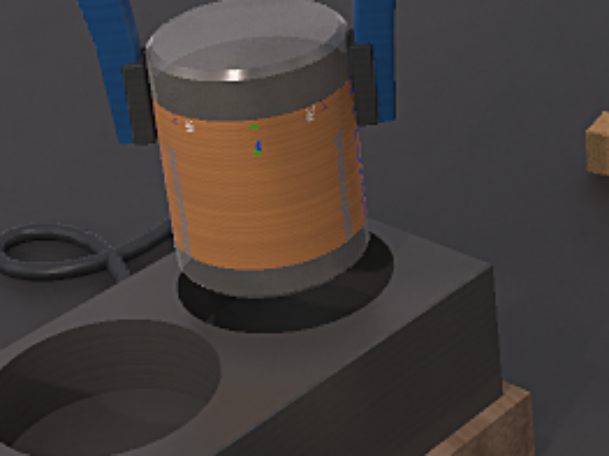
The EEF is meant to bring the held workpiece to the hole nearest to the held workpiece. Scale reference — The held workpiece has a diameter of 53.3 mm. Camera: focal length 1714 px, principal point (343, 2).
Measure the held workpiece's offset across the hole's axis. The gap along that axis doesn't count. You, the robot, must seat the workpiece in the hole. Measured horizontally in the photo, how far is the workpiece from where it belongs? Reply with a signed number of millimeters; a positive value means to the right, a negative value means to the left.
-2.4 mm
